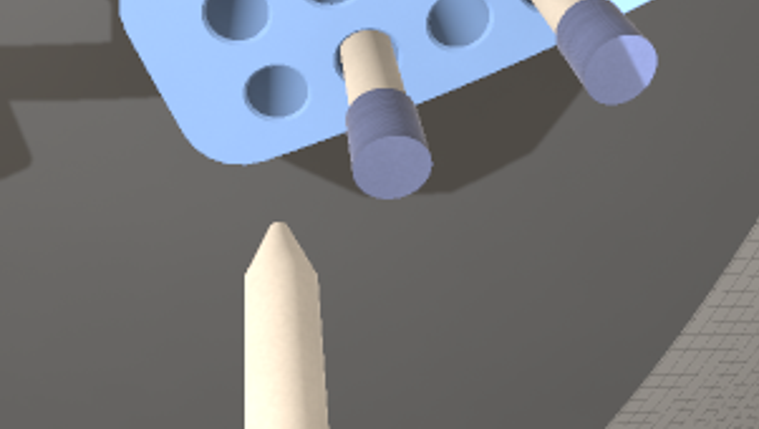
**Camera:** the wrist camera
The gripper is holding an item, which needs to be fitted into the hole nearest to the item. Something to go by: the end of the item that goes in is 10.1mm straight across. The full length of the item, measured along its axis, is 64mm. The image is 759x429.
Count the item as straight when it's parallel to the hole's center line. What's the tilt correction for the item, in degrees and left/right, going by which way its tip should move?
2° right
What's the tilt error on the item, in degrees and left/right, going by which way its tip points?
2° left
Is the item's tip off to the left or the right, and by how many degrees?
The left, 2°
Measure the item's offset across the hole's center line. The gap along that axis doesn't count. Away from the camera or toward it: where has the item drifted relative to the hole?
Toward it
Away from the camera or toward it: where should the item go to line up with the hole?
Away from it
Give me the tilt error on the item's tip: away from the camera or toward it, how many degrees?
Toward the camera, 17°
